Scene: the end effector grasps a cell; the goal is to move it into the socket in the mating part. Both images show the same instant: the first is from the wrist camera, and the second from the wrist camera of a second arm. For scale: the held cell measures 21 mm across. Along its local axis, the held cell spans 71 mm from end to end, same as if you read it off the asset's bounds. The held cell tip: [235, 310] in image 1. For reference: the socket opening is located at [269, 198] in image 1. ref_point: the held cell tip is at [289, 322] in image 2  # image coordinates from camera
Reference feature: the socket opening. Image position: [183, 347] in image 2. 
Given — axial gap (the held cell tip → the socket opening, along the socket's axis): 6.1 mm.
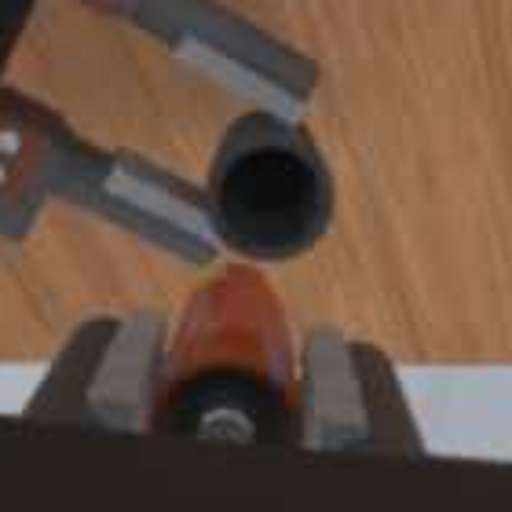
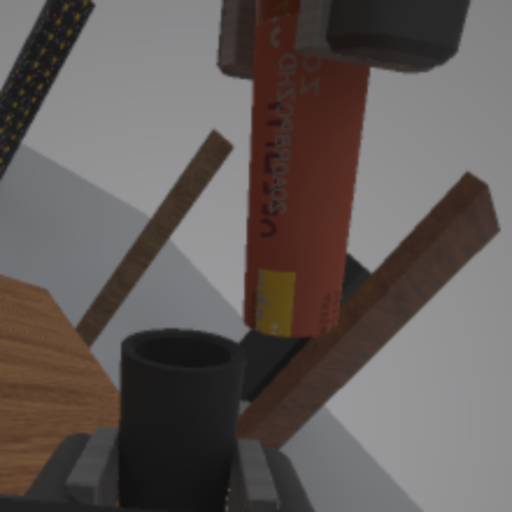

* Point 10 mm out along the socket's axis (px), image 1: [269, 208]
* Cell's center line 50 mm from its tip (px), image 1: [229, 386]
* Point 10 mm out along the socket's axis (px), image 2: [187, 303]
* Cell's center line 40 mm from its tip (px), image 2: [306, 120]
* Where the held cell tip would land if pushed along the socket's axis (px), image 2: [285, 348]
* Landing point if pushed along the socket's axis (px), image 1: [236, 301]
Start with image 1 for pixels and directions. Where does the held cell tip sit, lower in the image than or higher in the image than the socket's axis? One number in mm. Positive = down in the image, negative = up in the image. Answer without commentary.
22.9
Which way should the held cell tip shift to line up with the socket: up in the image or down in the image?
Up
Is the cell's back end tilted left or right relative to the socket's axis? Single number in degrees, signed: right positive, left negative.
1
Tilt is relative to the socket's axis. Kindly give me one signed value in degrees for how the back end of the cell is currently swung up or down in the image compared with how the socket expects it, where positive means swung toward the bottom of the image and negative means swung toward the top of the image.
-5°
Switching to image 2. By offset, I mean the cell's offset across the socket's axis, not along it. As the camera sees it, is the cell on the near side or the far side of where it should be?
the far side
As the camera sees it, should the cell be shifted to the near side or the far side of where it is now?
the near side
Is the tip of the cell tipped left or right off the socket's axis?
Right
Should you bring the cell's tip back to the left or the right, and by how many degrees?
The left, 5°
